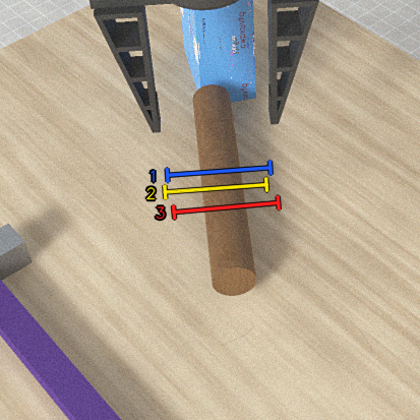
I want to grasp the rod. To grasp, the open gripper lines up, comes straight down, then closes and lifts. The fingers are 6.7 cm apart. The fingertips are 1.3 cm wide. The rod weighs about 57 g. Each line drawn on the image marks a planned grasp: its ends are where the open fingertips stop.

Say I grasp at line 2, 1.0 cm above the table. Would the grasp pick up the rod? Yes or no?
Yes
